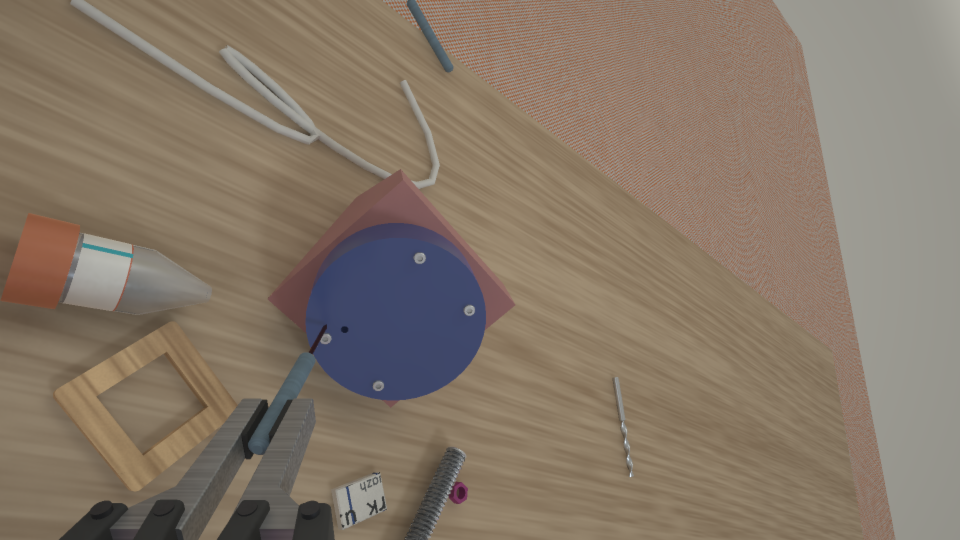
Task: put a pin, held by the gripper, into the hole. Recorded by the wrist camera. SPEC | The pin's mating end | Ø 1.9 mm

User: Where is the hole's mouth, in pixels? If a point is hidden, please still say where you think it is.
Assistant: (344, 329)
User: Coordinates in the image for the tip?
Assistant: (326, 324)
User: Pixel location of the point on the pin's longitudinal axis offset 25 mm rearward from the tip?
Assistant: (310, 353)
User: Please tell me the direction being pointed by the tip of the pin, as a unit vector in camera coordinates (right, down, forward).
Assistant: [0.00, -0.35, 0.94]
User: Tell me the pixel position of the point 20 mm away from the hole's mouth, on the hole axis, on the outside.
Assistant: (341, 351)
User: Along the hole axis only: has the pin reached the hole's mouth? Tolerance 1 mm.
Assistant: Yes
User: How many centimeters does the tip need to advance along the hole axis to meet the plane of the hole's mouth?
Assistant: 0.02 cm
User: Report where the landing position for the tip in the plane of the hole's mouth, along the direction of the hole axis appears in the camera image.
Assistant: (326, 324)
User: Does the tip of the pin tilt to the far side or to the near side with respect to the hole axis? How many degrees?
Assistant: 2.9° to the near side
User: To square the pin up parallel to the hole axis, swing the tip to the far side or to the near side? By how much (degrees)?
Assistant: 2.9° to the far side
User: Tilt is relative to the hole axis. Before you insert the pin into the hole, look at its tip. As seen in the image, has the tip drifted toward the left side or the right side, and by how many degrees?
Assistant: The right side, 8.9 degrees
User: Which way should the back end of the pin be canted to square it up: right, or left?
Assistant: It should be canted right.
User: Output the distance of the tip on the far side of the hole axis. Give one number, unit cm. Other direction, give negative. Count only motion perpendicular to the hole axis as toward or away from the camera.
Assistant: -0.15
